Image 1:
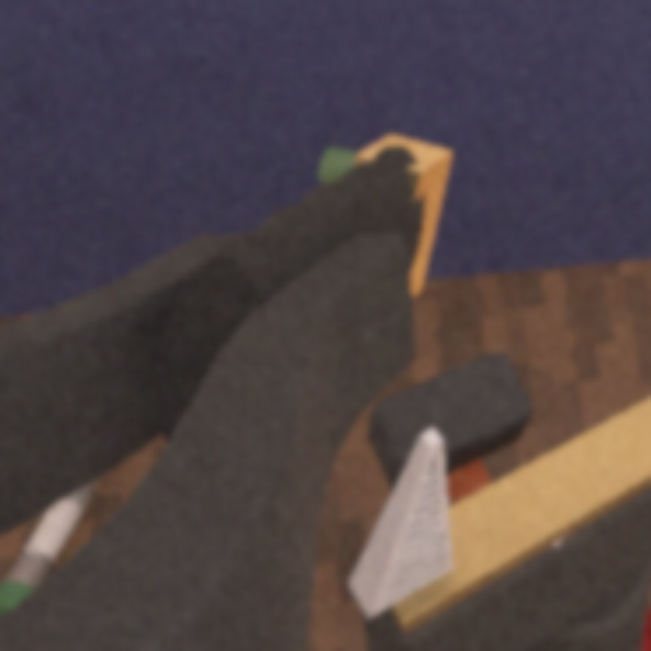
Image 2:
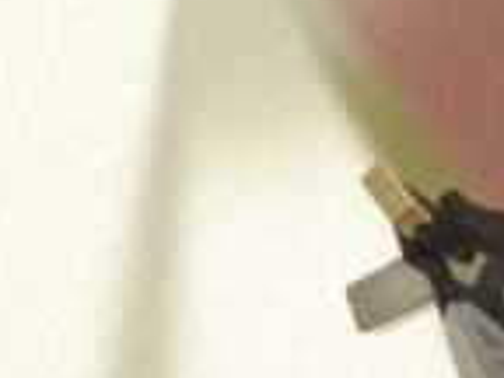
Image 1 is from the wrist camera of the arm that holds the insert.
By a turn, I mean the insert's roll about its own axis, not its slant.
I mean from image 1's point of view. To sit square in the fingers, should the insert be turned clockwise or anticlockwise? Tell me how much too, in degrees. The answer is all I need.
Anticlockwise, 16°
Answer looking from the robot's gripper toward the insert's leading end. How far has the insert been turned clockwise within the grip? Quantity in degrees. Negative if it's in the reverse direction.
16
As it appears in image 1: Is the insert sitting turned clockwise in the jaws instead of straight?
Yes
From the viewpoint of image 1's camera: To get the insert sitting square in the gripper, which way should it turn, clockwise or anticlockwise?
Anticlockwise
